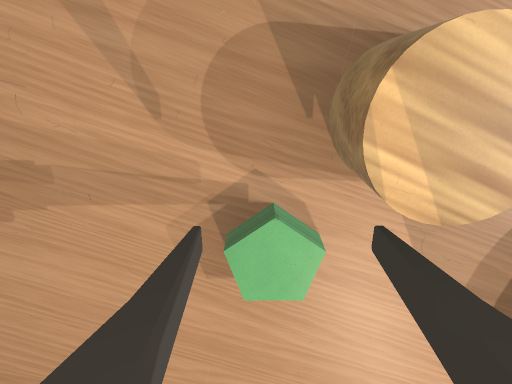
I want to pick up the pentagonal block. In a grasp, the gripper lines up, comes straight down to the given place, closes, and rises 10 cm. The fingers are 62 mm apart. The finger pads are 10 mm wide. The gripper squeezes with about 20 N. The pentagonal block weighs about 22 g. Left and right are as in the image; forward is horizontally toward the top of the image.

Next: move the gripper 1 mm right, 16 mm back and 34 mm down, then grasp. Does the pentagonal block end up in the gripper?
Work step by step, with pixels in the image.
Open fingertips: (218, 231) and (345, 230)
Their height above the table: 5 mm
Way in: clear.
The fingers overlap it by 12 mm from their tips.
Width at the pads: 46 mm
Once gripped, the pads press on it about 20° from head-on.
Weight: about 22 g
Center of mass: (273, 255), 11 mm horizontally from the middle of where it's gripped
The pads can hold that.
Answer: Yes

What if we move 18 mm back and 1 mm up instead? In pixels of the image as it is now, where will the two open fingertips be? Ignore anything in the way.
(204, 280) and (367, 280)
